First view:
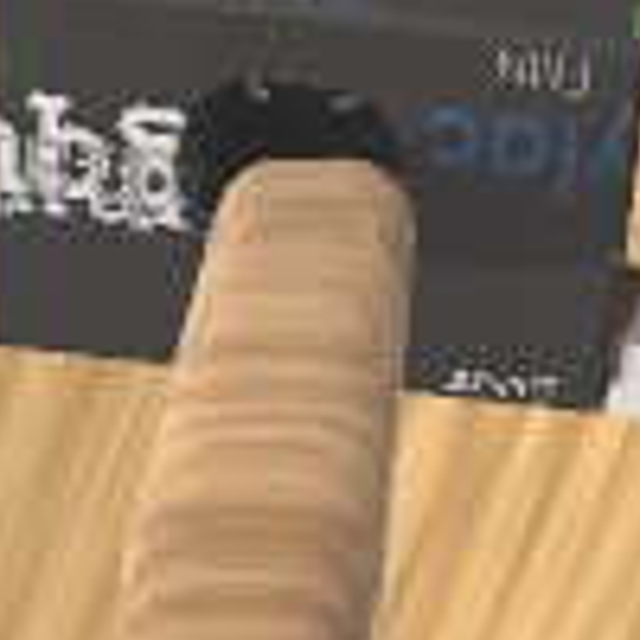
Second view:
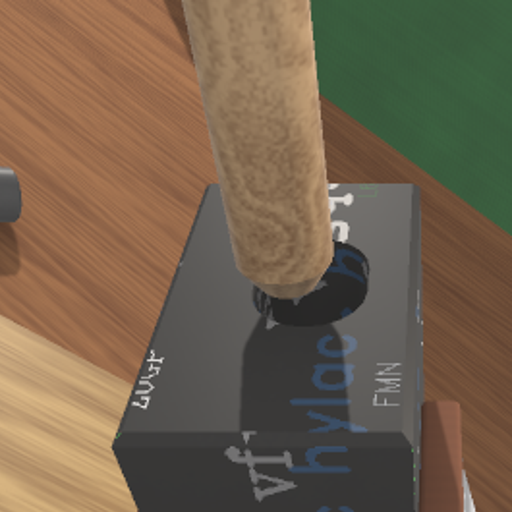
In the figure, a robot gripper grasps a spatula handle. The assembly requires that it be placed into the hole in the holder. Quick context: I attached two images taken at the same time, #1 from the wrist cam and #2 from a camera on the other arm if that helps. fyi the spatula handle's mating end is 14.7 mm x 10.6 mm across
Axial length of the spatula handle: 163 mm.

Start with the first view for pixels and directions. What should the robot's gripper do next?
Twist the spatula handle 7° clockwise, as seen from its rear end. Move the spatula handle 3 mm left and 2 mm to the near side. Then slide it straight in.
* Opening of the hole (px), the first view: (290, 170)
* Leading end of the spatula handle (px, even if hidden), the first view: (318, 212)
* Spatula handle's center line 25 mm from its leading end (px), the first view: (297, 333)
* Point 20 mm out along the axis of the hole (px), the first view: (267, 263)
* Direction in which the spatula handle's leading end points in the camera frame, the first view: [-0.02, -0.55, 0.83]
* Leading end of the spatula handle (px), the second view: (288, 274)
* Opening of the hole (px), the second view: (311, 280)
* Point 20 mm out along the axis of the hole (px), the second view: (289, 112)
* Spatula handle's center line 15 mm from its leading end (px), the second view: (270, 149)
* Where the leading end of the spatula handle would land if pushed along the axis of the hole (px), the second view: (291, 292)
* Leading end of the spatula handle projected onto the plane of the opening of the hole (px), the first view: (321, 201)
